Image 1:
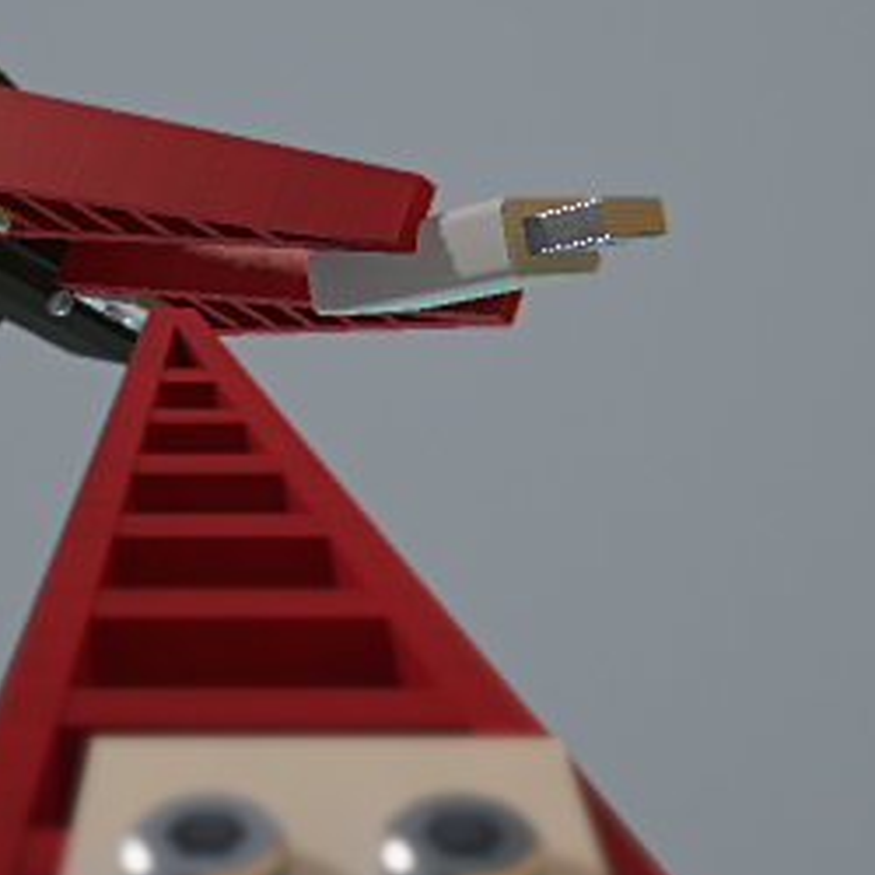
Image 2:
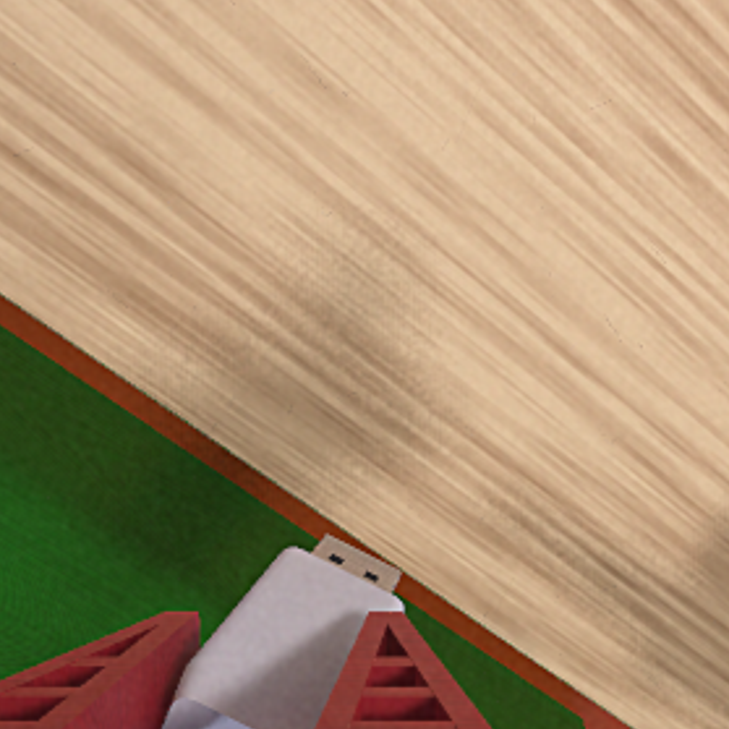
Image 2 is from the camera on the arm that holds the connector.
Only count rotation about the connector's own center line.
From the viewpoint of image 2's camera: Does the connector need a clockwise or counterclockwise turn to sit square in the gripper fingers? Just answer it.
Counterclockwise

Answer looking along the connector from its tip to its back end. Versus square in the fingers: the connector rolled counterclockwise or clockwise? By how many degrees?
25° counterclockwise

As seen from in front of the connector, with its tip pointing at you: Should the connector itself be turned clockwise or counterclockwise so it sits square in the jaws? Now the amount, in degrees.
25° clockwise

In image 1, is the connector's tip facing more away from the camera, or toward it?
Toward
